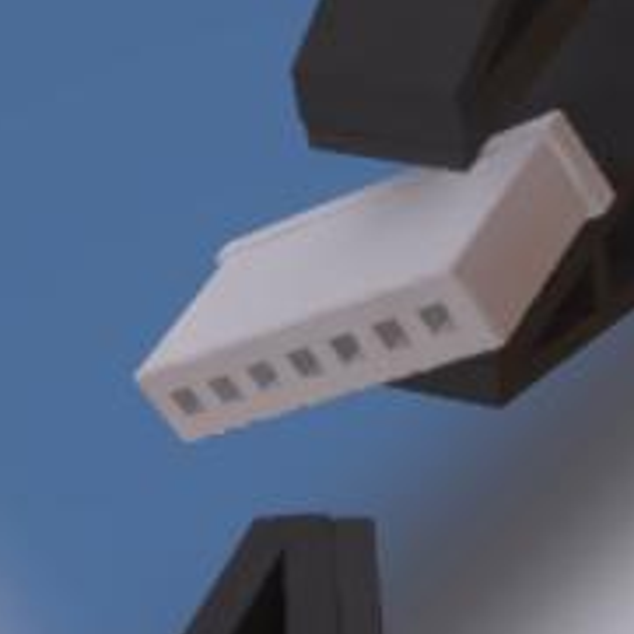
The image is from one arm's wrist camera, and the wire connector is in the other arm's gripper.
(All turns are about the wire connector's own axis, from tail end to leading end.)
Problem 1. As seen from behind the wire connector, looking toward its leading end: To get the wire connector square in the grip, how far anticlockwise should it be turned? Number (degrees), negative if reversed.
29.1
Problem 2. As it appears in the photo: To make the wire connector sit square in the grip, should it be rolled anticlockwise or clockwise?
clockwise
